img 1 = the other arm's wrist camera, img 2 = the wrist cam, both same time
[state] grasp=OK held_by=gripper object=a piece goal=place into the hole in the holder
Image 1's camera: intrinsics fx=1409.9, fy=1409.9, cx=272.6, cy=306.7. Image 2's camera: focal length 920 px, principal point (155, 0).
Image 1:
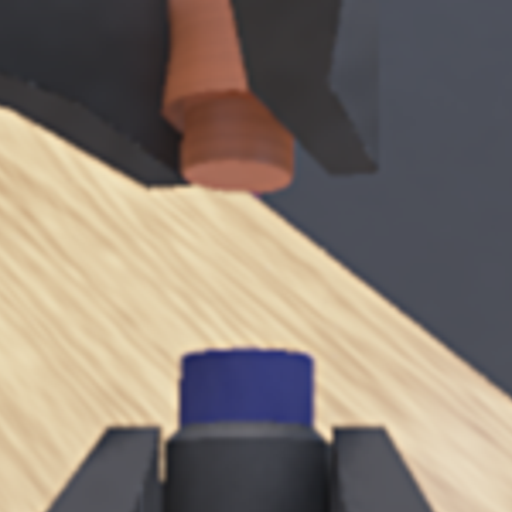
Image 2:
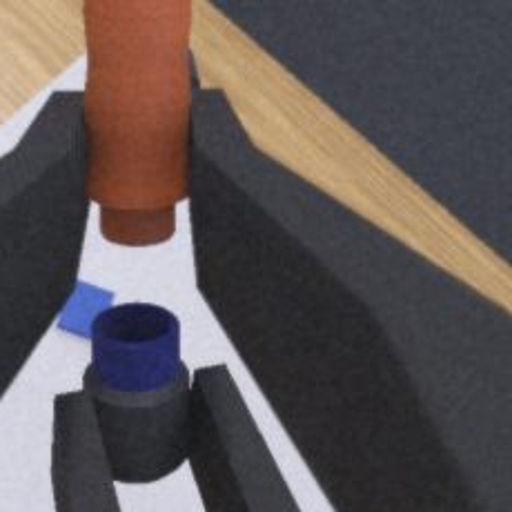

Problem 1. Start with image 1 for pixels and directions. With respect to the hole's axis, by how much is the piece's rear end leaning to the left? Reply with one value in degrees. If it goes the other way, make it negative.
-2

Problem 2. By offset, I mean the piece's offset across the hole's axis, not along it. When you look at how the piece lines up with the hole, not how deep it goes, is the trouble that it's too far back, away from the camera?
No

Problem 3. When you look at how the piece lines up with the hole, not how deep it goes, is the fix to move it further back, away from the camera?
Yes

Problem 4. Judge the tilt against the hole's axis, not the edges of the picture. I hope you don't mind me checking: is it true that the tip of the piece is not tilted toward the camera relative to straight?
No
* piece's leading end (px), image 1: (237, 177)
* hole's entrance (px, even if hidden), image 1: (247, 355)
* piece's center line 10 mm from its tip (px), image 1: (240, 88)
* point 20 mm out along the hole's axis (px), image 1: (247, 174)
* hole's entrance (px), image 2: (135, 323)
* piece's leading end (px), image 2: (137, 233)
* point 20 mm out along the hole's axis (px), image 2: (133, 207)
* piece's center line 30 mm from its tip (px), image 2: (137, 41)
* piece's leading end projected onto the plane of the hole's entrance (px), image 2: (139, 341)
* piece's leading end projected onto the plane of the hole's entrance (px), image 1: (236, 348)
